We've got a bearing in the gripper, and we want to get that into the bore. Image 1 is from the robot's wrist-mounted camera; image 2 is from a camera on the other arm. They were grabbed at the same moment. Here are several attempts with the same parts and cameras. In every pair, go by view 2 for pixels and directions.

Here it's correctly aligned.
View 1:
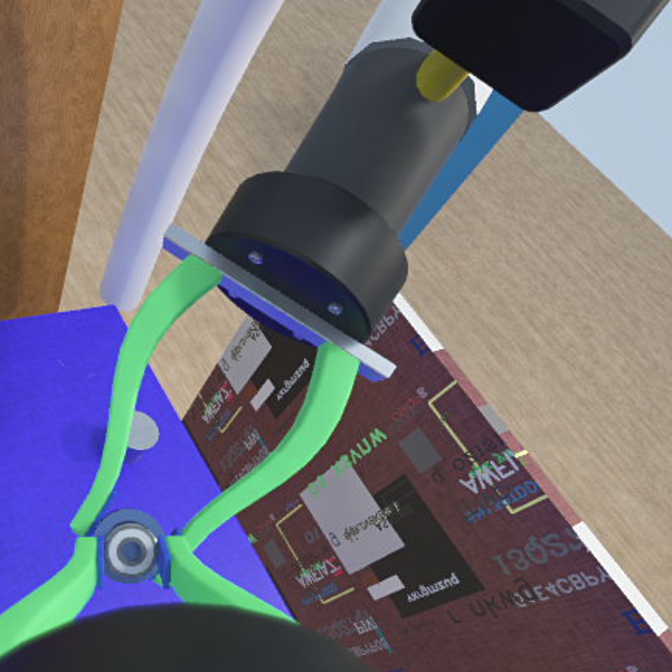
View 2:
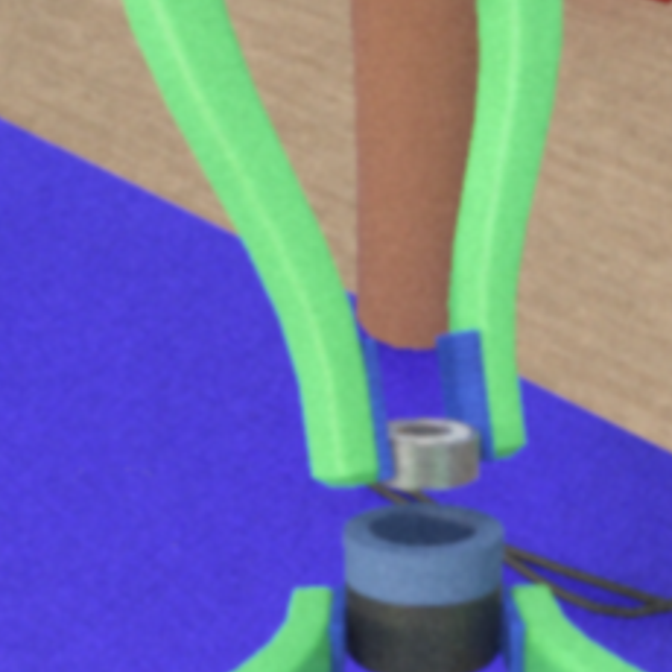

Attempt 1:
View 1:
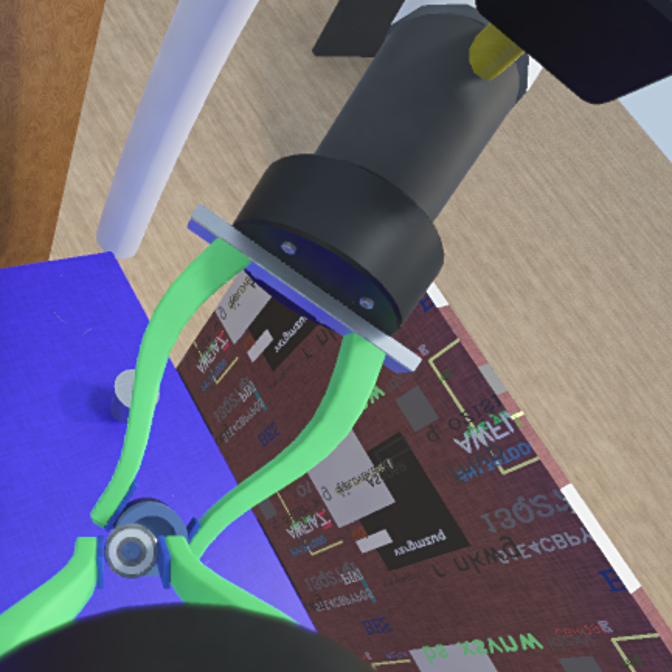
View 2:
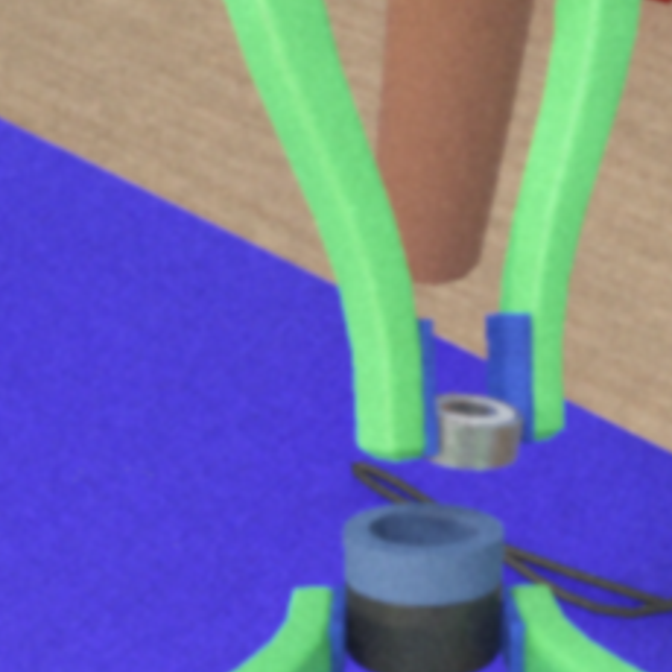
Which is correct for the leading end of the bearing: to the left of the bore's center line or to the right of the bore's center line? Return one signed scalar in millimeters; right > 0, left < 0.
7.1
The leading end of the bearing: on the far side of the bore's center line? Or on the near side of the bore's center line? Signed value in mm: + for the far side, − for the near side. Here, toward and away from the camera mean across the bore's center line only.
5.8
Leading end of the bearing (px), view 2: (464, 450)

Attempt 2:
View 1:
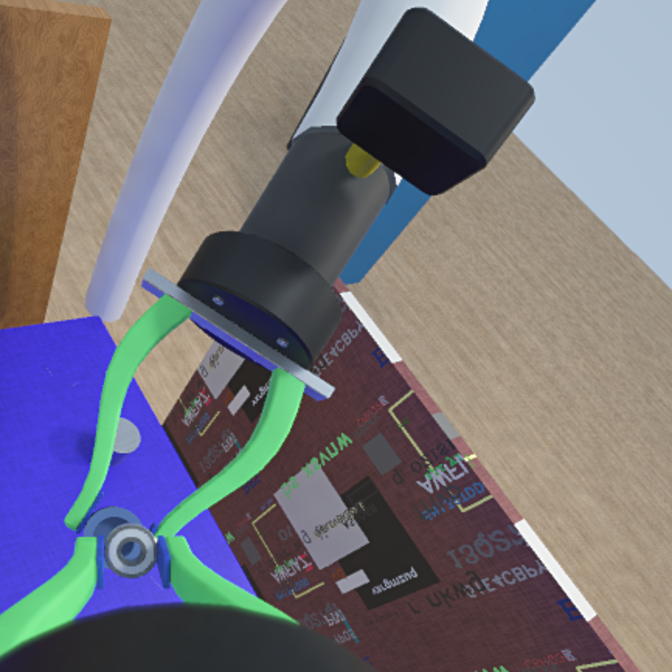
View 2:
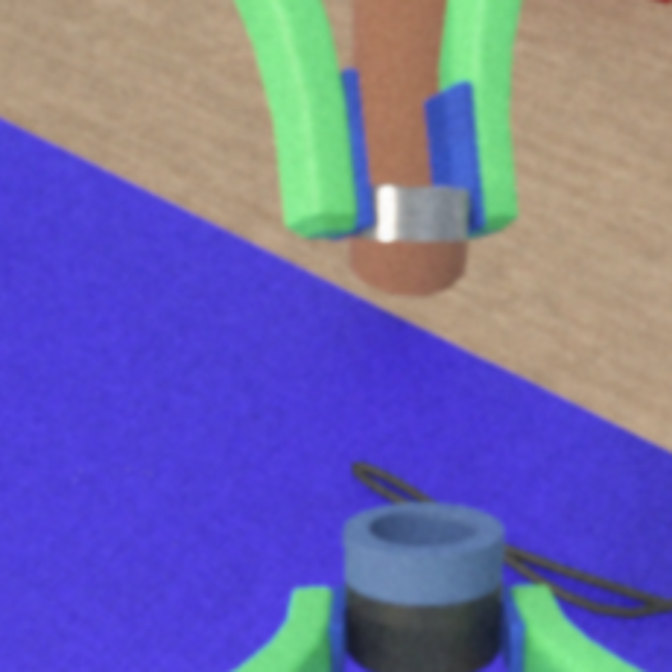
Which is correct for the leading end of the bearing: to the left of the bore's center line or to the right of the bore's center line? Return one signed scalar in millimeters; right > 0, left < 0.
-2.9
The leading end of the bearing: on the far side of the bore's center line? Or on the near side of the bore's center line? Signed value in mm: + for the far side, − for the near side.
-2.1
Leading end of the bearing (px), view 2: (407, 238)

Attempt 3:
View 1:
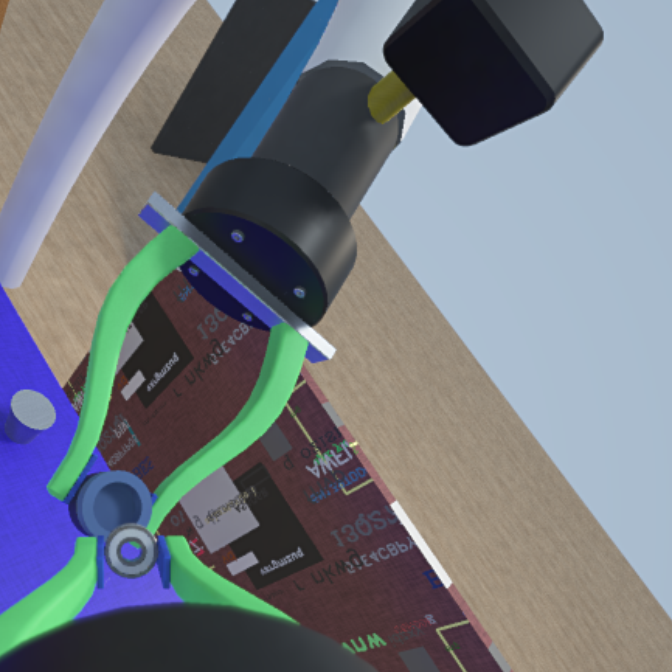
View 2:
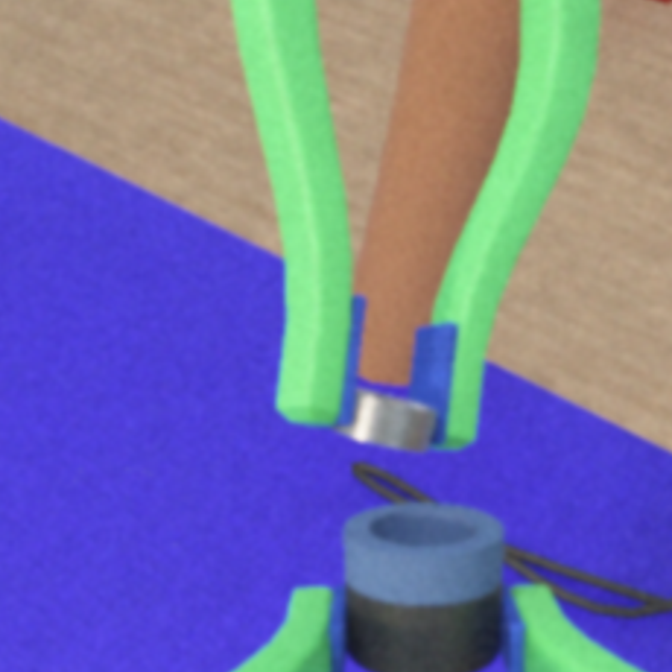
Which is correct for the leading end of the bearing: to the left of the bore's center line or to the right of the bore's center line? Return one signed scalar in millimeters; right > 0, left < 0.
-8.4
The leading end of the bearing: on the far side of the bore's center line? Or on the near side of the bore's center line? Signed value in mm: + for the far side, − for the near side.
12.1
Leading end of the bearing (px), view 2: (377, 438)
